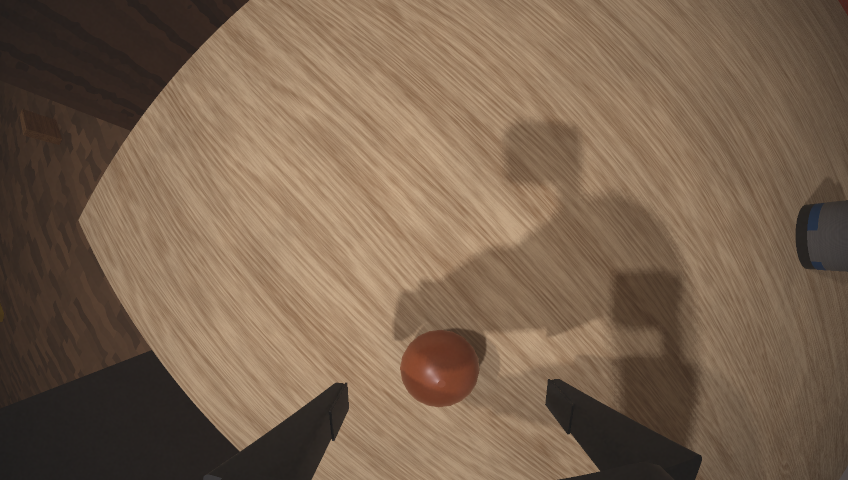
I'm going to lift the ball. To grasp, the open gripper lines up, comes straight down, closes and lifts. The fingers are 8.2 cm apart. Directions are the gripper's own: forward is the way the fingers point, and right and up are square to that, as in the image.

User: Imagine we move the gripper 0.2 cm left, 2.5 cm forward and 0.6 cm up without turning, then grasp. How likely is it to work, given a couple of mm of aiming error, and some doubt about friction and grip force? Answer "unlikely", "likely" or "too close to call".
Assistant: unlikely

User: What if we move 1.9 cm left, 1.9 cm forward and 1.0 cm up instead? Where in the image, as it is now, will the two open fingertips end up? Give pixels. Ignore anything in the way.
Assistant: [316, 356] and [495, 358]

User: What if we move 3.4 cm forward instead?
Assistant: [362, 368] and [525, 365]

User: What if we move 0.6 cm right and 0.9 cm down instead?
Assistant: [363, 416] and [557, 409]

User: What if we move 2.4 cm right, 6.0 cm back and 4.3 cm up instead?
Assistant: [392, 336] and [703, 316]
